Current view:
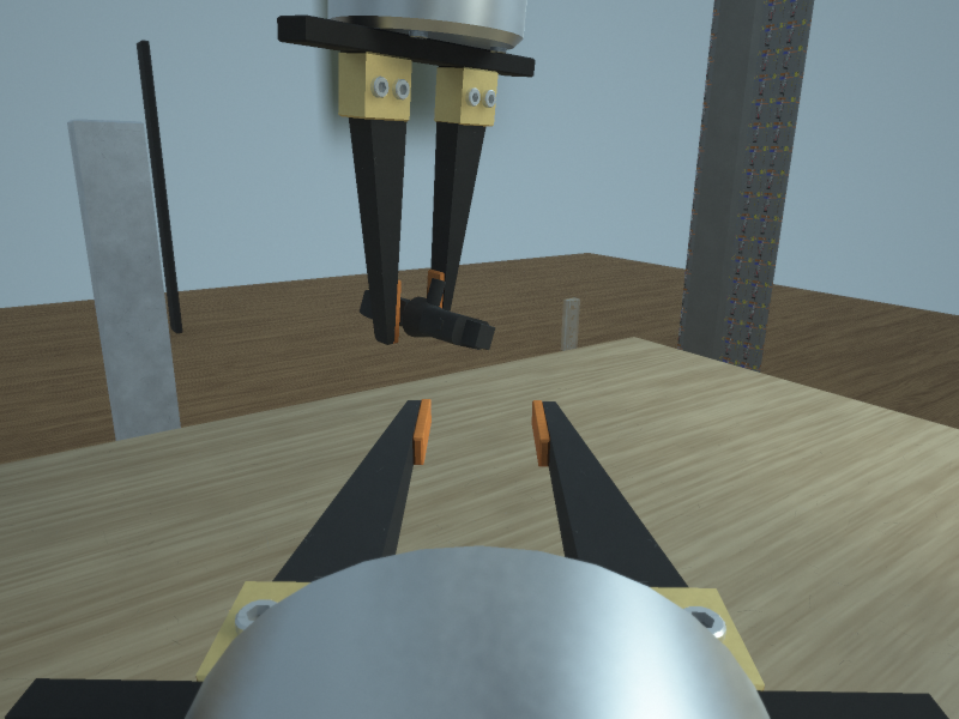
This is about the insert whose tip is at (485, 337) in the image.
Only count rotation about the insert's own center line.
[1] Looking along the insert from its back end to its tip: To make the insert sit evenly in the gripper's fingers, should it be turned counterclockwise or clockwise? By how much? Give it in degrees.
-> clockwise, 19 degrees
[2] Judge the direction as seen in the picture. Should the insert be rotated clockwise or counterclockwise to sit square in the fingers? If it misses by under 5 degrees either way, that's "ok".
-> counterclockwise
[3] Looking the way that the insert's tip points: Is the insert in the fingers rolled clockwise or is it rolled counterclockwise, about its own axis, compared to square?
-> counterclockwise
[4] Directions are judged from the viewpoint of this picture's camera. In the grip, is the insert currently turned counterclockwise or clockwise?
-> clockwise
